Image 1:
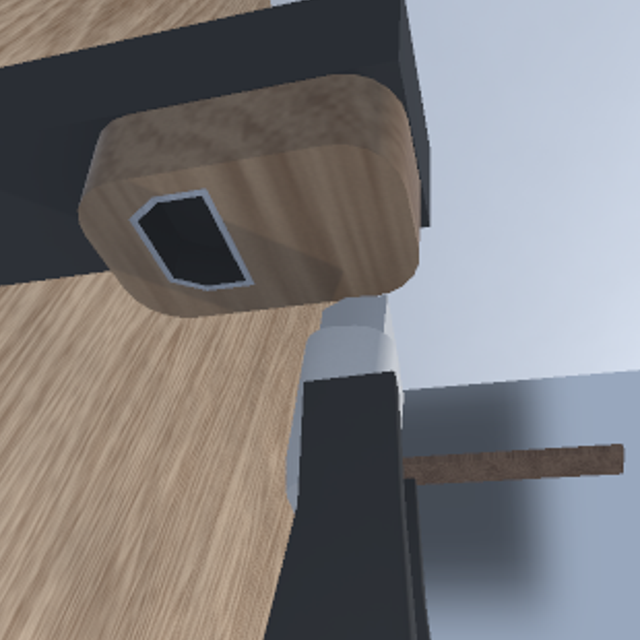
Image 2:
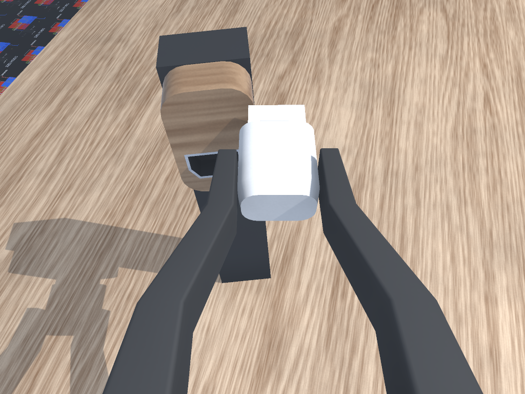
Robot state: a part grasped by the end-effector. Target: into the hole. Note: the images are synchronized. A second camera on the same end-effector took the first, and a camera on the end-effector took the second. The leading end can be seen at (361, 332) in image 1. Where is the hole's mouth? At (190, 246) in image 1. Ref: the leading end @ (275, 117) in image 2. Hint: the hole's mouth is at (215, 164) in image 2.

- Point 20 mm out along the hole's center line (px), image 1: (171, 344)
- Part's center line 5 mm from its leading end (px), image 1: (359, 353)
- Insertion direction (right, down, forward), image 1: [0.06, -0.89, 0.44]
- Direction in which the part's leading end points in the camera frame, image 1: [0.12, -0.86, 0.50]
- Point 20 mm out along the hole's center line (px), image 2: (215, 204)
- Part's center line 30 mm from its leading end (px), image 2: (278, 185)
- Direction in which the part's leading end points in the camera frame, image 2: [0.00, -0.82, 0.57]
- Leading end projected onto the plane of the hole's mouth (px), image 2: (275, 113)
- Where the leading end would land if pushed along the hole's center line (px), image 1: (362, 324)

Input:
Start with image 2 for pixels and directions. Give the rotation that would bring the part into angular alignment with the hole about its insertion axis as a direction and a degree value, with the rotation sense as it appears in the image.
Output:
anticlockwise 3 deg

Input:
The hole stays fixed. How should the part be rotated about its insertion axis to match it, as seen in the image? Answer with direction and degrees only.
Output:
counterclockwise 3 degrees

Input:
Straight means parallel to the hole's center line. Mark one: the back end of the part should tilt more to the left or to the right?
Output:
right

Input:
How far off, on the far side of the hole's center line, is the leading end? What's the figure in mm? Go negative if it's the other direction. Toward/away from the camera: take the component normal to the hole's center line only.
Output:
-24.6

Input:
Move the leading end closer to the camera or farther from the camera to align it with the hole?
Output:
Farther

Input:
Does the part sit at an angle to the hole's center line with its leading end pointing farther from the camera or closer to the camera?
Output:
Closer

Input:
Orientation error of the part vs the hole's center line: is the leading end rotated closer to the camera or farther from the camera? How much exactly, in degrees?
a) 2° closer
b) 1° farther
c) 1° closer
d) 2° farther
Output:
a

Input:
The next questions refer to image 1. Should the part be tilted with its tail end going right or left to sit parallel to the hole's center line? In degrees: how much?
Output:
Right, 4°
